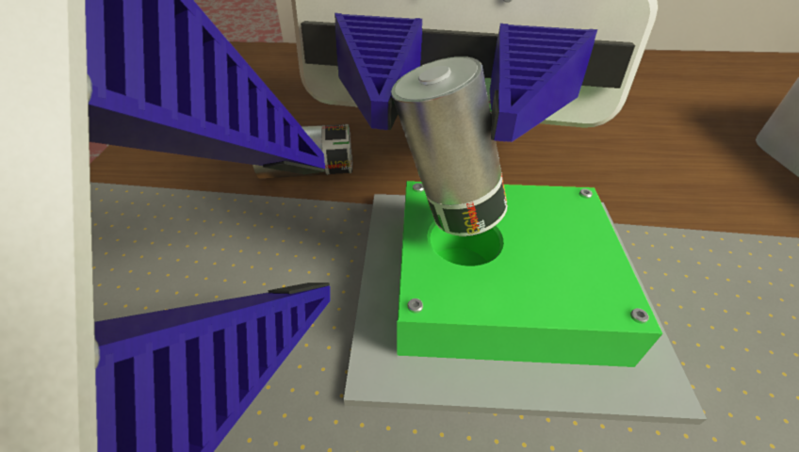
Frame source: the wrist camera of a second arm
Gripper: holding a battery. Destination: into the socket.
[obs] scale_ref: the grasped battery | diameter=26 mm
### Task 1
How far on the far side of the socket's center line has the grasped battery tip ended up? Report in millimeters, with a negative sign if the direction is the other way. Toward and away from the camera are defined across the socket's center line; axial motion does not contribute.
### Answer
0
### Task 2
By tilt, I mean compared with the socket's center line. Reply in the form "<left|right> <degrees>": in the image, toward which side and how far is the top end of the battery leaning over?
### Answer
left 18
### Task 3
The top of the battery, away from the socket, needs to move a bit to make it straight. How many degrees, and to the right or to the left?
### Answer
18° to the right
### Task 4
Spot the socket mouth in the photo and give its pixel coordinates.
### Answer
[465, 237]
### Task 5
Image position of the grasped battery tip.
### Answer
[469, 210]
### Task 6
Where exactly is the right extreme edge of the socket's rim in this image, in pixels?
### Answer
[500, 243]
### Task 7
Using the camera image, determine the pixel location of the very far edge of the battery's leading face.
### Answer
[473, 187]
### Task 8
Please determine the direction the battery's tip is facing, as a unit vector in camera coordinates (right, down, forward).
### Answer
[0.30, 0.72, 0.63]
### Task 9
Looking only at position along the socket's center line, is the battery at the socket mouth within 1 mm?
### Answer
No
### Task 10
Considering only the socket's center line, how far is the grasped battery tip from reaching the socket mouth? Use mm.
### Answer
14 mm
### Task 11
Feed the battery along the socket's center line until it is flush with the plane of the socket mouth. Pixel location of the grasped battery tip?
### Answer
[465, 237]
